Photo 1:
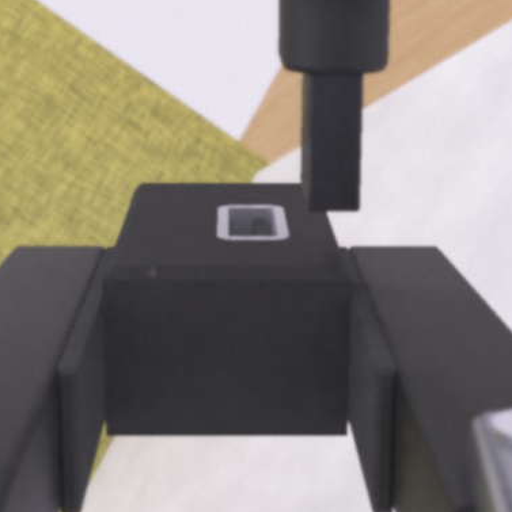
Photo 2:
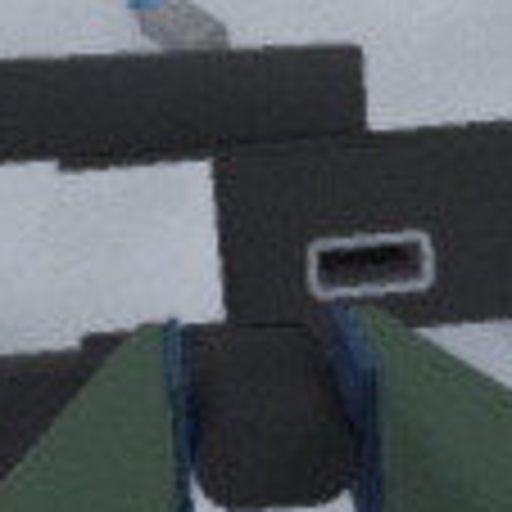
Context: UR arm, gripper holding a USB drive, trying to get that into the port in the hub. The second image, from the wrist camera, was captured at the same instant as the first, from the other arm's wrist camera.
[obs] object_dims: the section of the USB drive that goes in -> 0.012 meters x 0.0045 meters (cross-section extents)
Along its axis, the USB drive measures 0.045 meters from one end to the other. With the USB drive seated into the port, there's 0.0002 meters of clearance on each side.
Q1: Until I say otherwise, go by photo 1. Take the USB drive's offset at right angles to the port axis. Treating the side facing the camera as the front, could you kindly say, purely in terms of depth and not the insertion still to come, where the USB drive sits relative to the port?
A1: In front of it
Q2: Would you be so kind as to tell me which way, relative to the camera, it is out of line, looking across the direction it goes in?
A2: Toward the camera
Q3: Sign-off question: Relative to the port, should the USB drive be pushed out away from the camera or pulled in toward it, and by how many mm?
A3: Out away from the camera, 14.3 mm
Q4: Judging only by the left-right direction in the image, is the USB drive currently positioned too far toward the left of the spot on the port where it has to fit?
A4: No
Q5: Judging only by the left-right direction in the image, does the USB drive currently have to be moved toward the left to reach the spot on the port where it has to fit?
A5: Yes
